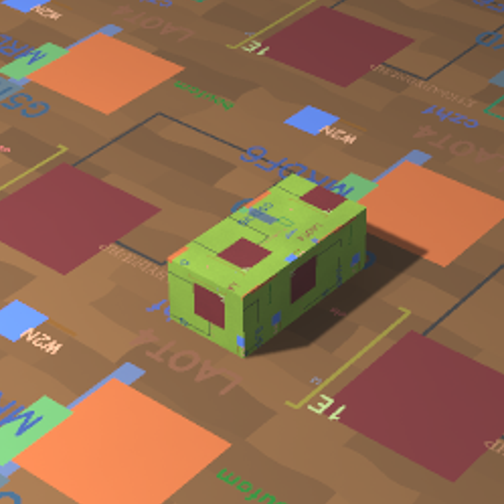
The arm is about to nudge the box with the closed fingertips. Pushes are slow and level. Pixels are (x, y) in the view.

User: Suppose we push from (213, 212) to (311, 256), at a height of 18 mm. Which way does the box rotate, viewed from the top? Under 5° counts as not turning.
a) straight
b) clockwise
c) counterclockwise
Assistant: b
